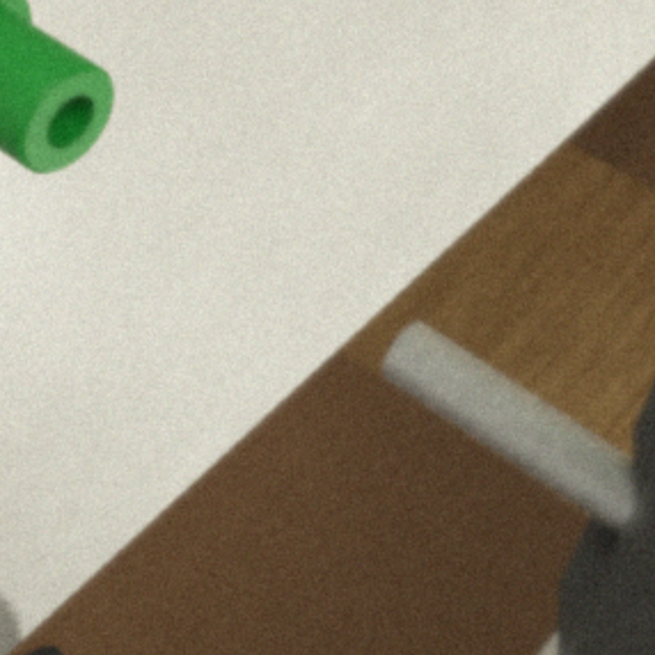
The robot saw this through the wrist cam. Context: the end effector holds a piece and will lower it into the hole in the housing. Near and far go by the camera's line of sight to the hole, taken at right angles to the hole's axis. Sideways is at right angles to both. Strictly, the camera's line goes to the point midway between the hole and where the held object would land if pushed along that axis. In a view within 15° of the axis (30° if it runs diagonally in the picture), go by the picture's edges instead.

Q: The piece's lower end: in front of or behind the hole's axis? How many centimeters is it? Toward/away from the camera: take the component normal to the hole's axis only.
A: 0.03 cm in front
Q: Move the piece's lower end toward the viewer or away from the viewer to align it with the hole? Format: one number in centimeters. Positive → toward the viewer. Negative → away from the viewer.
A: -0.03
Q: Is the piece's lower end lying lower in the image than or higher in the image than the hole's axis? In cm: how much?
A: 0.07 cm lower
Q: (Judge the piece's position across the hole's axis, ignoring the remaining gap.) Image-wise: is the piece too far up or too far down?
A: Too far down
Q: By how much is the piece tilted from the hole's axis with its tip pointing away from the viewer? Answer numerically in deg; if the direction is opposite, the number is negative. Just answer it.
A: 0.0
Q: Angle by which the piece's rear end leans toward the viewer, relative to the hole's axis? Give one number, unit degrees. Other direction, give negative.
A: 0.0
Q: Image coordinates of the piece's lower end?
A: [403, 349]
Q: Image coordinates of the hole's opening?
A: [70, 122]
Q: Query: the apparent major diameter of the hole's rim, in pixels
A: 63
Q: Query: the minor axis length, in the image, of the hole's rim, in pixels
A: 36
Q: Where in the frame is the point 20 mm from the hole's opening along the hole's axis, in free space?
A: [249, 238]
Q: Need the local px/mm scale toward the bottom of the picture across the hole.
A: 12.1
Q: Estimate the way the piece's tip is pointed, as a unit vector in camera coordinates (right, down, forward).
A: [-0.82, -0.47, 0.32]
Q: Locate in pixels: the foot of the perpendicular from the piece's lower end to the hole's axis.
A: [408, 343]
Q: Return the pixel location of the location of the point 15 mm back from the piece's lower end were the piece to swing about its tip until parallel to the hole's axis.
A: [563, 455]
